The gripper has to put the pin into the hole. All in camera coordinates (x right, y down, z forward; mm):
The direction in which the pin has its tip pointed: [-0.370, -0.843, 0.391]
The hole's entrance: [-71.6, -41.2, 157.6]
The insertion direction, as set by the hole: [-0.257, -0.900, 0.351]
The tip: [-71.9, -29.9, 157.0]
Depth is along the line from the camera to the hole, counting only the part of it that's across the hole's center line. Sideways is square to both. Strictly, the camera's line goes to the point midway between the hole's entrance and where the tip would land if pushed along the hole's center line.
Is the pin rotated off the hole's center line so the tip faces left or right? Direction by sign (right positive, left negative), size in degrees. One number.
-5.4
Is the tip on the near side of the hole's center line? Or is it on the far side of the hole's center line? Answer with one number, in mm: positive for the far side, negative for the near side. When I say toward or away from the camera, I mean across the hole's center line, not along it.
4.4
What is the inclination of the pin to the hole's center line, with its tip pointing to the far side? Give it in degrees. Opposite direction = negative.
5.4
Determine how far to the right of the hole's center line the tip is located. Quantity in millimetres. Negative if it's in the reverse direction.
-1.7
